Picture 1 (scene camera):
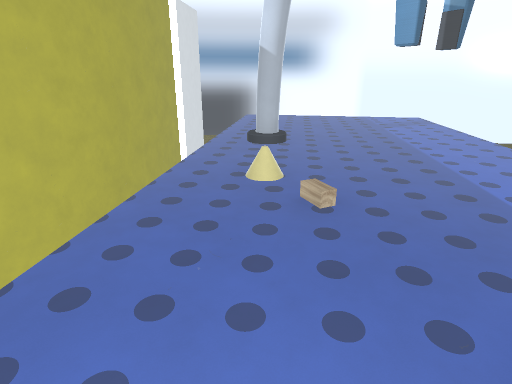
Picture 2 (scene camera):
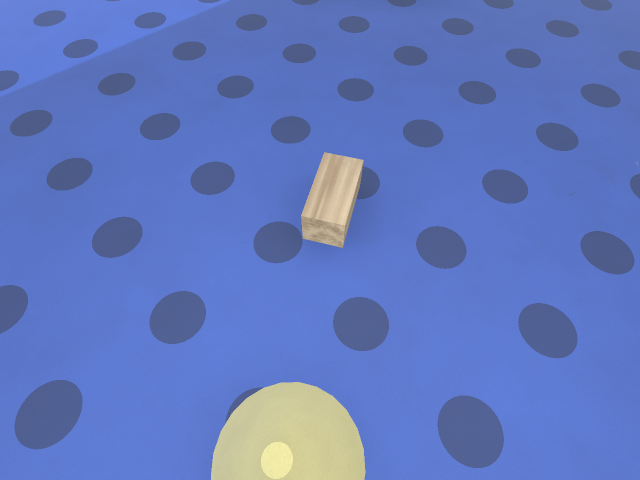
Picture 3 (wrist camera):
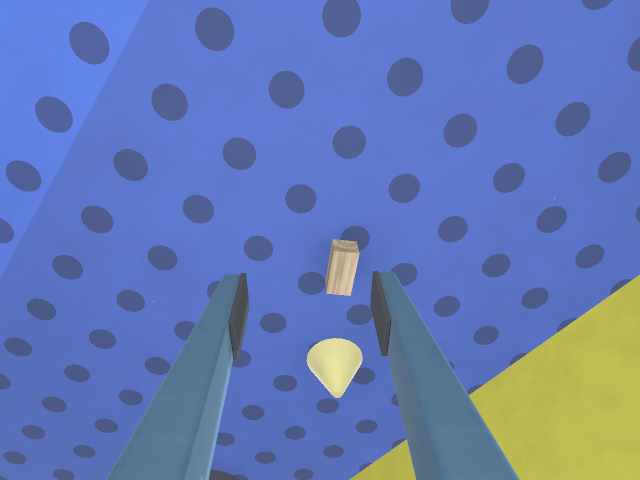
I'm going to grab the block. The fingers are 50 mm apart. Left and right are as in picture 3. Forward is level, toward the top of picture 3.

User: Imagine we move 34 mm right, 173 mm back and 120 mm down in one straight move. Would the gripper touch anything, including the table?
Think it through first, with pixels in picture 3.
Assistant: Path of the gripper's tip: (309, 288) to (349, 366)
Height above the table: 160 mm to 40 mm
Nothing is in the way.
Answer: No

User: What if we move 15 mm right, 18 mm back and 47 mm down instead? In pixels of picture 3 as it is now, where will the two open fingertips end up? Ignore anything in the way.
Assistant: (291, 264) and (384, 263)

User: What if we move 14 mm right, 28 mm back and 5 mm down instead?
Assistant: (287, 332) and (397, 330)
